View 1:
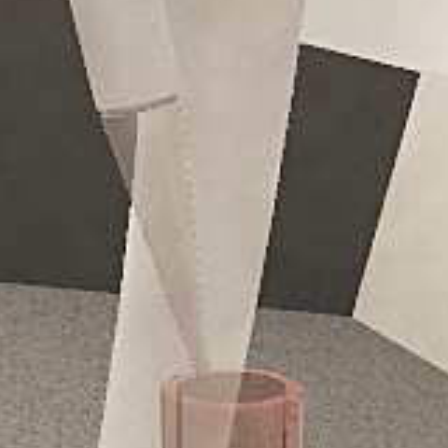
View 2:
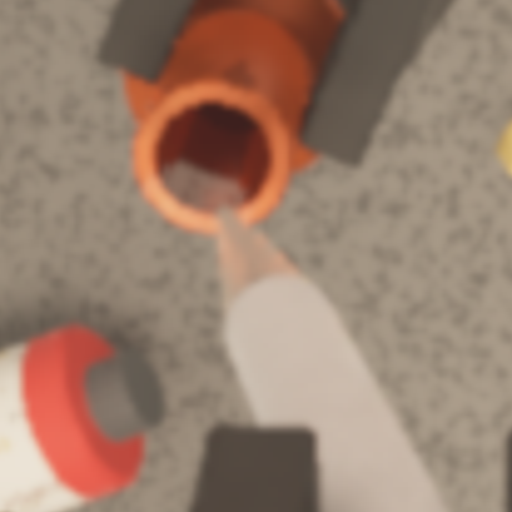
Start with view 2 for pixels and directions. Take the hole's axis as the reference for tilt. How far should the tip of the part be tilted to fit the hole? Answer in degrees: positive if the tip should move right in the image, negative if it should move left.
+13°
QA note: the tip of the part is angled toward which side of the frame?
Left
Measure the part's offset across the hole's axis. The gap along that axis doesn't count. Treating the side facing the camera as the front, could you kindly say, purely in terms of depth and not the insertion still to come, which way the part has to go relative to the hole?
Toward the front
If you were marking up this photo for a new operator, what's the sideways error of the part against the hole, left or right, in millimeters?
Right, 3 mm
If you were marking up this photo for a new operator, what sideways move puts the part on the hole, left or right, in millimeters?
Left, 3 mm
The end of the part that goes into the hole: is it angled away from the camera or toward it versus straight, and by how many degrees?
Away from the camera, 4°
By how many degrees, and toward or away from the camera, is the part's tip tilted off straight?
4 degrees, away from the camera.
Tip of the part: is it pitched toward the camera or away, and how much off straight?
Away, 4°
